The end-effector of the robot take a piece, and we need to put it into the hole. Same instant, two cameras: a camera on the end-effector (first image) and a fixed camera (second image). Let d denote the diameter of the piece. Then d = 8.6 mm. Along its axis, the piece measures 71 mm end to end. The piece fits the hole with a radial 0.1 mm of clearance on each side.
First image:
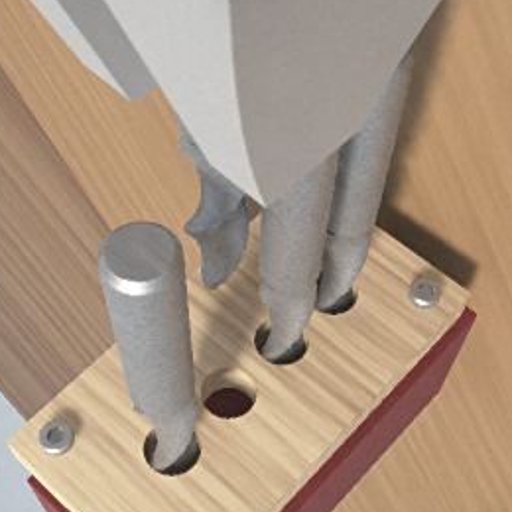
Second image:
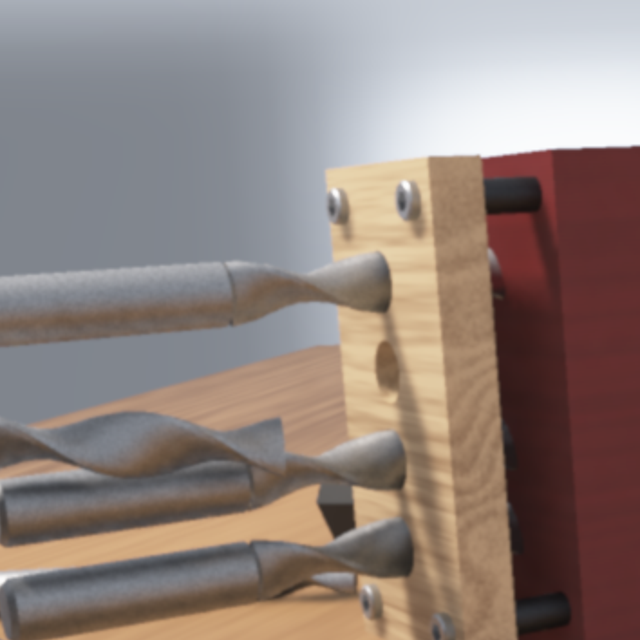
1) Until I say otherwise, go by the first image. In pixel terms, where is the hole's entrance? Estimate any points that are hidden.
[228, 392]
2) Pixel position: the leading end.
[215, 262]
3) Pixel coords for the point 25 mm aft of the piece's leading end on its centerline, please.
[217, 181]
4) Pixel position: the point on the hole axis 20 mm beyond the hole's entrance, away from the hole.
[228, 331]
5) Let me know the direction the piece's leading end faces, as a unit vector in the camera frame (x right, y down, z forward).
[-0.03, 0.29, 0.96]
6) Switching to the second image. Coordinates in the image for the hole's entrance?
[387, 371]
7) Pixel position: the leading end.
[281, 446]
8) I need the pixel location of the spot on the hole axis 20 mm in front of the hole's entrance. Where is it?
[247, 386]
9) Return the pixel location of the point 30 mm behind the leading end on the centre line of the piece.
[35, 444]
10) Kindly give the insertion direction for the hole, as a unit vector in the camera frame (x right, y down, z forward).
[0.84, -0.12, 0.53]
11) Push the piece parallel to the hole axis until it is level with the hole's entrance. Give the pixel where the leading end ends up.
[418, 428]
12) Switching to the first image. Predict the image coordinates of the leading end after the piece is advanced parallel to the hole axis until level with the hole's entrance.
[217, 326]
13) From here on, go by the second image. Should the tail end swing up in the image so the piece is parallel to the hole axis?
No
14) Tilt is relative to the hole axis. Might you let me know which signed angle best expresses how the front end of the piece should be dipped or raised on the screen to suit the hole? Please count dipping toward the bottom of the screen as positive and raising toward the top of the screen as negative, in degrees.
-8°
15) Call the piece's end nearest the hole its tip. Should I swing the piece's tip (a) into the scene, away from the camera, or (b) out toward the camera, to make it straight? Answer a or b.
a
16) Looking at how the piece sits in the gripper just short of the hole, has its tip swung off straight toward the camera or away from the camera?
Its tip has swung 8° toward the camera.
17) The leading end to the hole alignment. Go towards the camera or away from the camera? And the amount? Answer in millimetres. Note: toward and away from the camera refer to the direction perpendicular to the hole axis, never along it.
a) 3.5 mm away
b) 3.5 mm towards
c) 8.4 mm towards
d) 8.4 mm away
d
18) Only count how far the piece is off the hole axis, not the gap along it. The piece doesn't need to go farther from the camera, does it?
Yes, it does.
